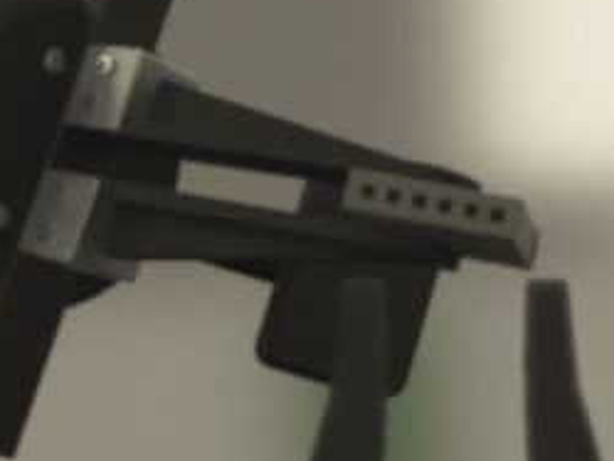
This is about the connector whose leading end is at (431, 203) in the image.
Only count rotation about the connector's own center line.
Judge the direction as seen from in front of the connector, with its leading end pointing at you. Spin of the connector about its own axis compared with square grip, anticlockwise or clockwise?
anticlockwise
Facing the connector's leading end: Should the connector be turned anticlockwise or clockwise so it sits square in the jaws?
clockwise
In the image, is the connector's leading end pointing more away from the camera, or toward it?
toward
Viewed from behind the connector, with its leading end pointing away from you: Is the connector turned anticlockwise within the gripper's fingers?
no
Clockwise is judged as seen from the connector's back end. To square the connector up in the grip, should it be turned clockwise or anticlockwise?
anticlockwise
